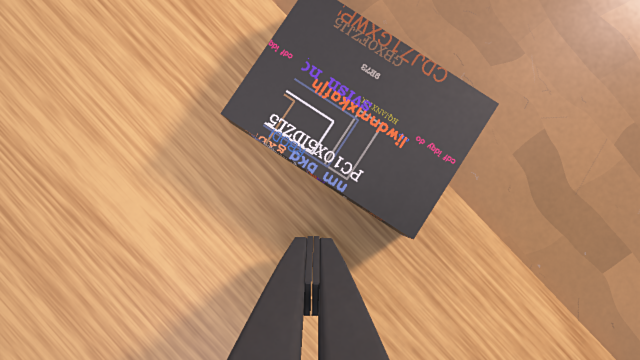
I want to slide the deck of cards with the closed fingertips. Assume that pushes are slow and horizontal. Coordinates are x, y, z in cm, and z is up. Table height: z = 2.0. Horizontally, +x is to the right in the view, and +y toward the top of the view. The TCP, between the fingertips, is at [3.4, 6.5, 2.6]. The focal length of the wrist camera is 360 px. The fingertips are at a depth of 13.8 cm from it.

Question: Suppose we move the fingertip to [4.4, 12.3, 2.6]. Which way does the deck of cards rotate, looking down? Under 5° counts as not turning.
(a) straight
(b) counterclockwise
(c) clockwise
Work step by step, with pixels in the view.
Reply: The push goes from [313, 250] to [339, 101].
In the view, it goes mostly up.
The center of mass is at [357, 114].
The push's line passes left of the center of mass.
Pushing up, left of the center of mass, turns it clockwise.
Answer: c
